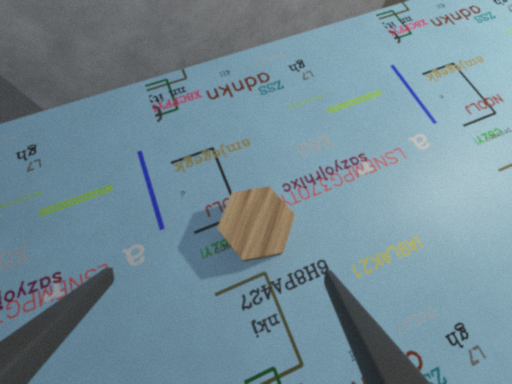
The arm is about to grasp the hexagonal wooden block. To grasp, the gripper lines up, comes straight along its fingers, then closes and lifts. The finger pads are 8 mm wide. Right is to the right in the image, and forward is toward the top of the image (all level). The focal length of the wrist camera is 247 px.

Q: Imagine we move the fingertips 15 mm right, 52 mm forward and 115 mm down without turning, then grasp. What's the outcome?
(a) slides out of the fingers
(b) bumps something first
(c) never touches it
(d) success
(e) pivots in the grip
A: d

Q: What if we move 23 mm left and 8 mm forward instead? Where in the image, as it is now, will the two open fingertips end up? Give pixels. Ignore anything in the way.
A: (64, 254) and (270, 257)

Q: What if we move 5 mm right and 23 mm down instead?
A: (147, 274) and (322, 276)

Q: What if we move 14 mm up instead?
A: (93, 273) and (334, 275)

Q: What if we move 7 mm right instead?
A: (131, 273) and (341, 276)

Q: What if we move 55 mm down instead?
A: (159, 274) and (300, 275)

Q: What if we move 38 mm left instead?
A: (24, 273) and (236, 276)

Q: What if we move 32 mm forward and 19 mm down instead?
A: (143, 210) and (309, 213)
